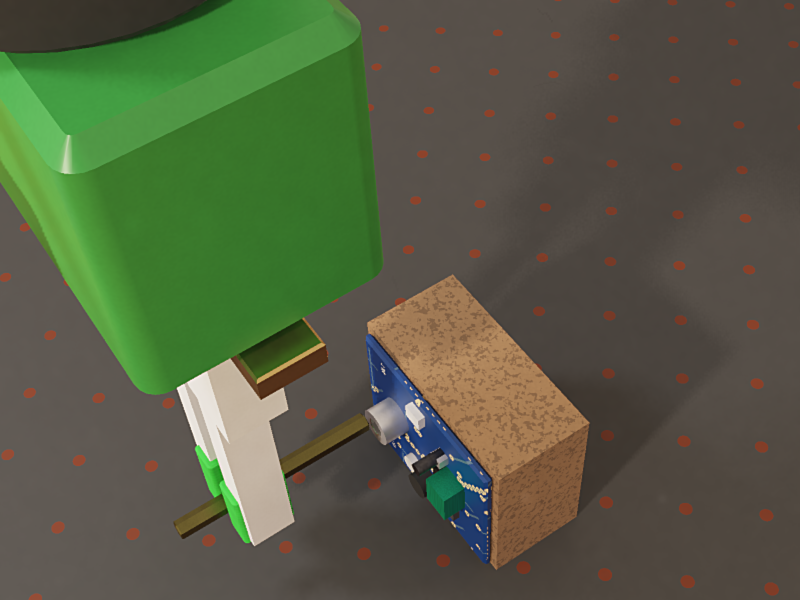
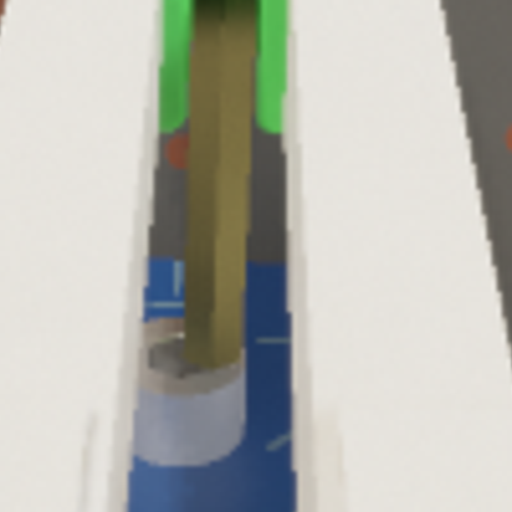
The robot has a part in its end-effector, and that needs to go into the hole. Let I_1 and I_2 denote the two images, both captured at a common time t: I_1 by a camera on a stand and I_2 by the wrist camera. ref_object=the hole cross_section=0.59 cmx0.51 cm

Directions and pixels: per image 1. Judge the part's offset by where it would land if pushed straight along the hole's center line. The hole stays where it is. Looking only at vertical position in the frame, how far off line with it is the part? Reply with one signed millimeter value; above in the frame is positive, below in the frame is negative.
+3 mm
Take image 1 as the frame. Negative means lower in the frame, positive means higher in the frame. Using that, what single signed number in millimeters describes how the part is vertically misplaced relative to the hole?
+3 mm
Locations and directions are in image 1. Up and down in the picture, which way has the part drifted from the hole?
Up
